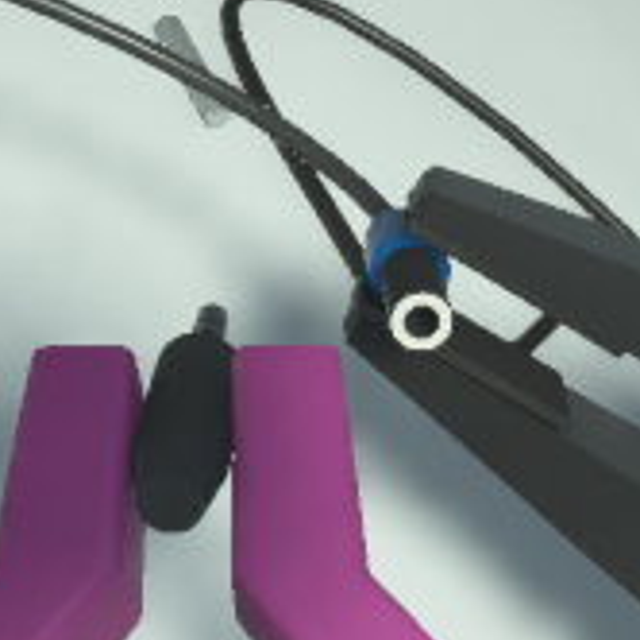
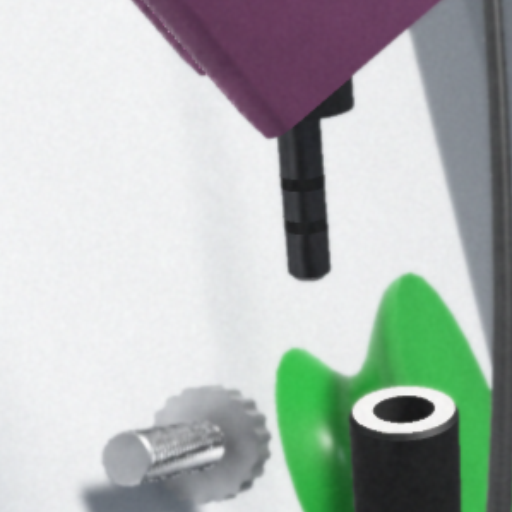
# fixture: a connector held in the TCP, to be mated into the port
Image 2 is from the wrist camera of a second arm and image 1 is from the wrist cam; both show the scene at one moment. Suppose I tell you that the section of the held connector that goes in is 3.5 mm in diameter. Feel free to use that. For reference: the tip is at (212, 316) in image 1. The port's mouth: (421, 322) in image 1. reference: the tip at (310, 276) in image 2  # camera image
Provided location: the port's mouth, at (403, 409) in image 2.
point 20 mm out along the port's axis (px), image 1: (441, 406)
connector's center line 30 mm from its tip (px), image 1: (180, 454)
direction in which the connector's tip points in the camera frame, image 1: [0.04, -0.52, 0.85]
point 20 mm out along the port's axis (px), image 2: (391, 124)
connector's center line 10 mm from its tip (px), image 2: (300, 157)
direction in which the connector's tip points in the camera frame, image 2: [0.00, 0.92, 0.38]
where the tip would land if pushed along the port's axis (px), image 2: (311, 290)
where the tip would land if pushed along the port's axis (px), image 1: (213, 311)
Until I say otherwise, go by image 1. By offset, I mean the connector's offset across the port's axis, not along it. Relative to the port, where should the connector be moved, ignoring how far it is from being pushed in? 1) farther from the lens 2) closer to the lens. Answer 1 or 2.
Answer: 1
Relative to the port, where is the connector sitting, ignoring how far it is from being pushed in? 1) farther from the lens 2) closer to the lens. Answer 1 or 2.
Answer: 2
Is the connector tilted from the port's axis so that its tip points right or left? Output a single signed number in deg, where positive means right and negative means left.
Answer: 1
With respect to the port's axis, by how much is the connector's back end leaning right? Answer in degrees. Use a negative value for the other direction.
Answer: -1
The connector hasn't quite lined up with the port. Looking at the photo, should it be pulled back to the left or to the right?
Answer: It should be pulled back to the right.
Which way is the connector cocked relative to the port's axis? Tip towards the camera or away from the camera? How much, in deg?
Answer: 0 deg
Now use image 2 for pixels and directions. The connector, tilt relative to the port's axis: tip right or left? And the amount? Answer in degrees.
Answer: 0 deg
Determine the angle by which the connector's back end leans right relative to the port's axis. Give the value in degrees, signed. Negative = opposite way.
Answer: 0
